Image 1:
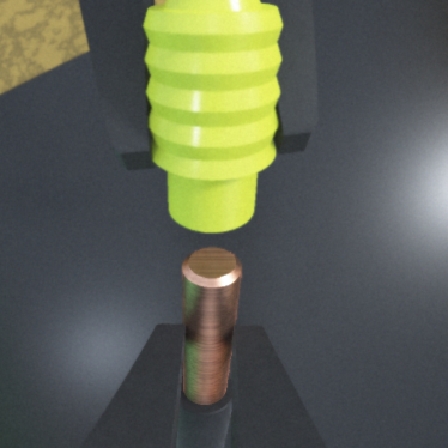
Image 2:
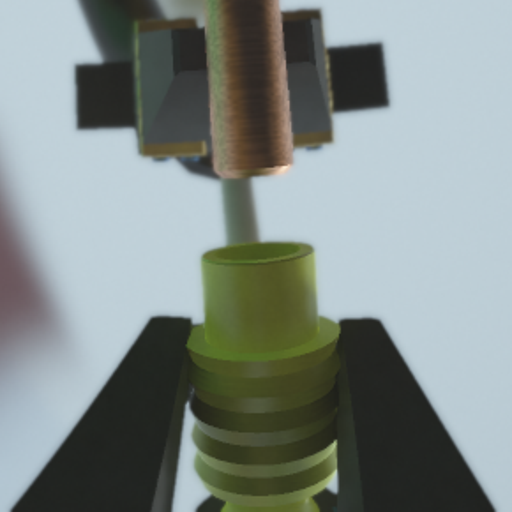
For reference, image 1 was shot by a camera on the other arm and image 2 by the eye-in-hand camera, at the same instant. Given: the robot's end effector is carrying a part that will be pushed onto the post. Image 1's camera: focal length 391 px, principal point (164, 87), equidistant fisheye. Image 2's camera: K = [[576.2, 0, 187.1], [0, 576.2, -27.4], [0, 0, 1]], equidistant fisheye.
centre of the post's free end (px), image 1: (212, 262)
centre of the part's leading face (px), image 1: (211, 207)
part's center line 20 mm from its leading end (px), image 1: (213, 114)
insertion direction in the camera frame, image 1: [0.04, 0.96, 0.28]
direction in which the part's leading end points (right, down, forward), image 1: [0.03, 0.96, 0.29]
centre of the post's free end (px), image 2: (254, 175)
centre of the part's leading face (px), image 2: (257, 251)
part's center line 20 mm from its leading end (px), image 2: (264, 372)
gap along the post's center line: 11.3 mm
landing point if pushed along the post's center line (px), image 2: (252, 177)
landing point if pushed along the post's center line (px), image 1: (210, 250)
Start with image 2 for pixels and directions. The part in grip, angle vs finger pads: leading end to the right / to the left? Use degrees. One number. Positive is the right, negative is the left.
-5
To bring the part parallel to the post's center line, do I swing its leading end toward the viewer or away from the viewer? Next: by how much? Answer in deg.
1 deg away
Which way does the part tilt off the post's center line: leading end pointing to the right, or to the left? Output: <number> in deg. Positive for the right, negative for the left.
0
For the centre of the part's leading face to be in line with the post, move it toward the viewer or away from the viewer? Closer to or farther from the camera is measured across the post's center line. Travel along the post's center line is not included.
away
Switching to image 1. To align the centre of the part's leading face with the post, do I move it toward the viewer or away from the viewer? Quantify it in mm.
3.9 mm toward
